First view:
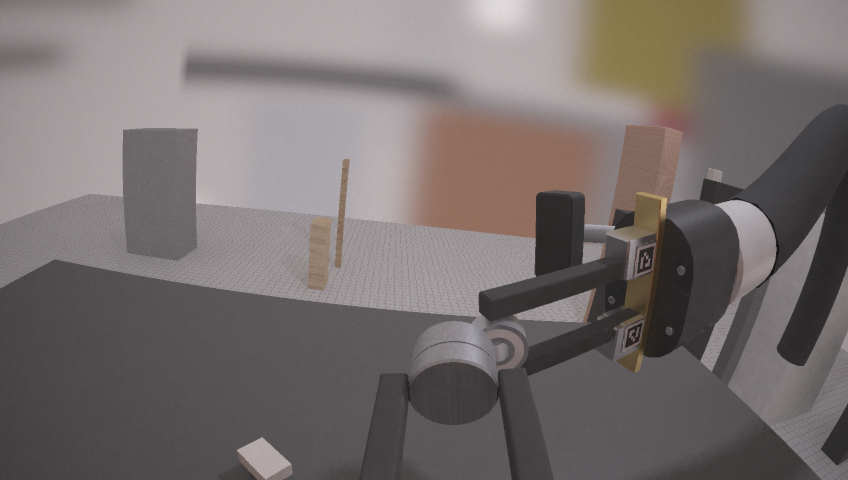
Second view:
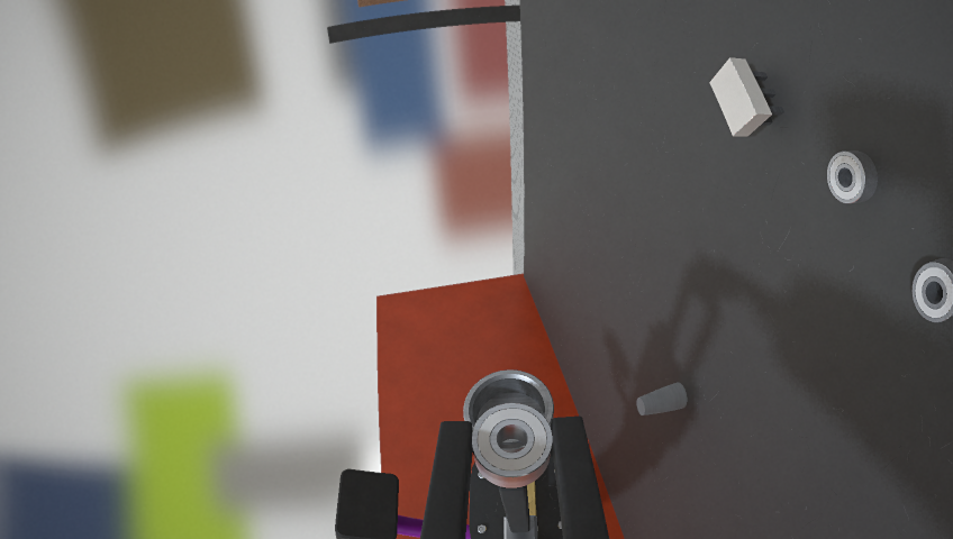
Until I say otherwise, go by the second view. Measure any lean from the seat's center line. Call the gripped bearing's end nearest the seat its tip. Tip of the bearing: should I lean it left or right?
Right.
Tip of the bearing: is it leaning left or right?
Left.
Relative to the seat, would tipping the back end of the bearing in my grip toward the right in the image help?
No
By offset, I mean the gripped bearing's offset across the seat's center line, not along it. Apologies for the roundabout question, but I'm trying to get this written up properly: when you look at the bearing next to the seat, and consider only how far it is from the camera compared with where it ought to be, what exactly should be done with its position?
Move it farther from the camera
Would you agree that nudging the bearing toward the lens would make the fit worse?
Yes
